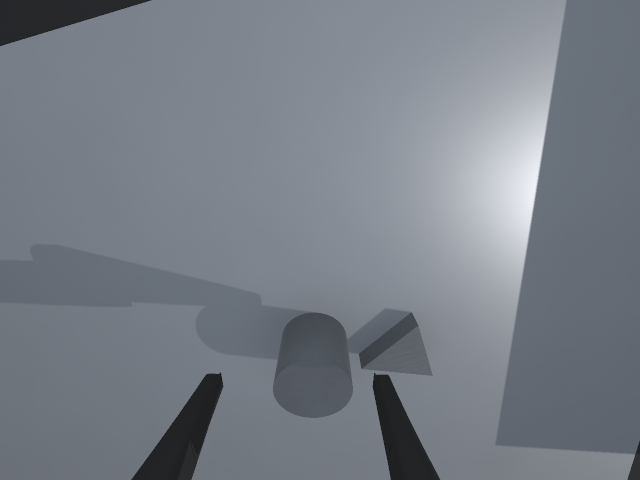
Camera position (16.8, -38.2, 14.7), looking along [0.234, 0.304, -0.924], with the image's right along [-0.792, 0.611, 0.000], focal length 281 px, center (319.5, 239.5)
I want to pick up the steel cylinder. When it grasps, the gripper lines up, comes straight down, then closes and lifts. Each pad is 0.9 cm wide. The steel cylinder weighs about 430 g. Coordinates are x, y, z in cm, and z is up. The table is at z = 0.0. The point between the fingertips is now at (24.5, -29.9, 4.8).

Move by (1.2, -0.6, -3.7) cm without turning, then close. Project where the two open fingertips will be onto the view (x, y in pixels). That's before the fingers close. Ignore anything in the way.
(220, 330) and (340, 330)

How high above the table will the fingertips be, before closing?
1.2 cm

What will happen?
A finger hits the steel cylinder on the way in.

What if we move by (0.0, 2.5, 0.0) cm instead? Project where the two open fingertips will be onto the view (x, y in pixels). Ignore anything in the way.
(257, 407) and (400, 408)

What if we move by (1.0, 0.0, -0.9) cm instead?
(213, 373) and (353, 374)

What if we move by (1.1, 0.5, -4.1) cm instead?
(236, 337) and (351, 337)
